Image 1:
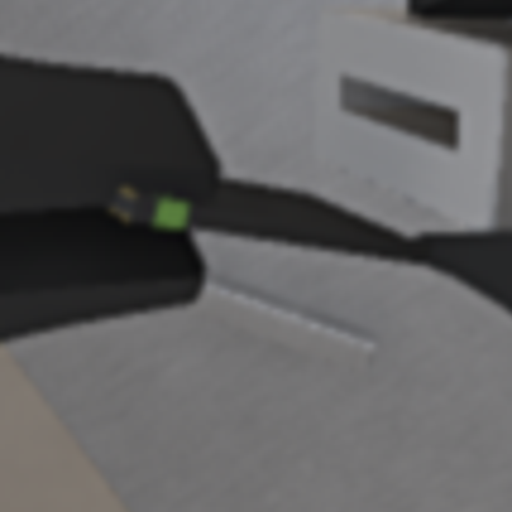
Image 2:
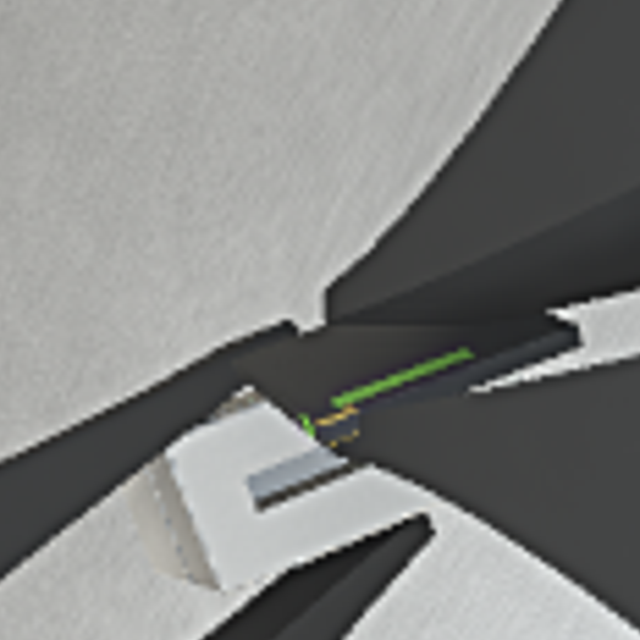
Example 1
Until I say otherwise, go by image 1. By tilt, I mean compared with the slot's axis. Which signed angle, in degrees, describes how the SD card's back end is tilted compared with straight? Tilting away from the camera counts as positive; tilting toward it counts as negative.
-8°
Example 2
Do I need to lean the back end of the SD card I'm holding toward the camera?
No.
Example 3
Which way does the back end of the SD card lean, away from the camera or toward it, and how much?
Toward the camera, 8 degrees.
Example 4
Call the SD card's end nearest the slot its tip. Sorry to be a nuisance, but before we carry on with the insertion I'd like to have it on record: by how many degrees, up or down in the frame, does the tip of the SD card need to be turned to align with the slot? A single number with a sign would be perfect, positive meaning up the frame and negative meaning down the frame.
+12°
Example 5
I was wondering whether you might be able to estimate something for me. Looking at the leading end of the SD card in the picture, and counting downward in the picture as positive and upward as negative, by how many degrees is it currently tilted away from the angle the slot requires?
+12°
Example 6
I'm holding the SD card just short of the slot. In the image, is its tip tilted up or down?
Down
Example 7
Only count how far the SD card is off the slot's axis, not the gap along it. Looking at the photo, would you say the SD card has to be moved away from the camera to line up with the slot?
No
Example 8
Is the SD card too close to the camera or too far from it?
Too far
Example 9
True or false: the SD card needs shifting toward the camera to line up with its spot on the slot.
True
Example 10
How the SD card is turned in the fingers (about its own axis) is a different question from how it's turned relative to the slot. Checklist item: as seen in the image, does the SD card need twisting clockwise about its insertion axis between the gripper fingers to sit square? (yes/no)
Yes
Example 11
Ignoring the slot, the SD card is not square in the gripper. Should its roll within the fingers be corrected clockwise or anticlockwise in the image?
Clockwise
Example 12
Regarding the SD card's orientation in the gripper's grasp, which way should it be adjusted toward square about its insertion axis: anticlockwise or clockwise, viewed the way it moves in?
Clockwise
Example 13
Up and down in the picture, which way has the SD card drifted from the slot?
Down
